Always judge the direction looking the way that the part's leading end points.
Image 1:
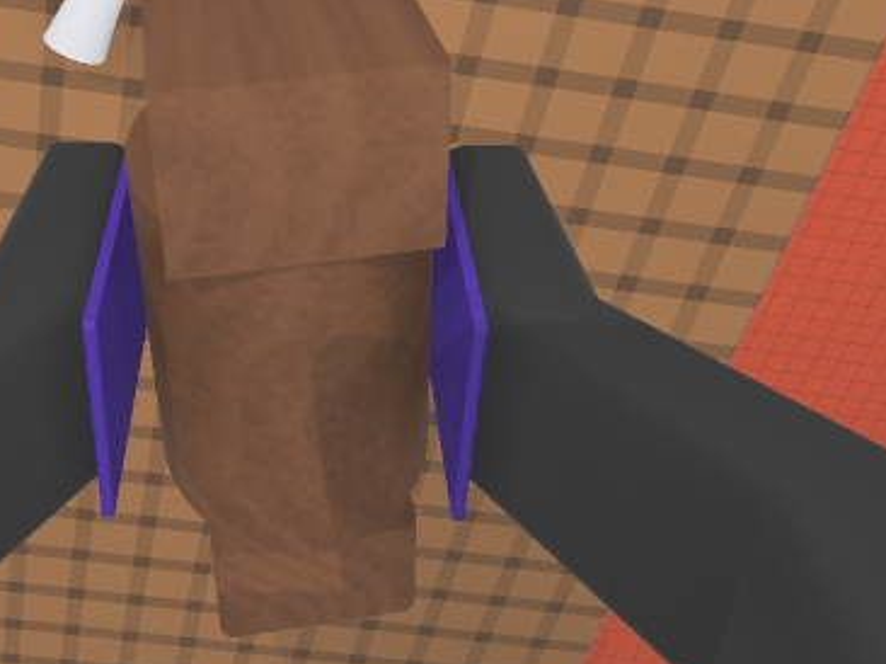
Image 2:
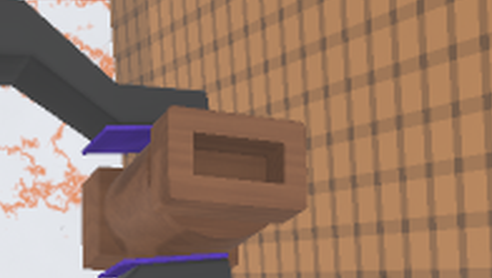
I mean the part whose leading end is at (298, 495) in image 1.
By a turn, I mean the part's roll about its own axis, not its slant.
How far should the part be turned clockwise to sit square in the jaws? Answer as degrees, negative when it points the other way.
8

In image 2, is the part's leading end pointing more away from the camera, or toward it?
toward
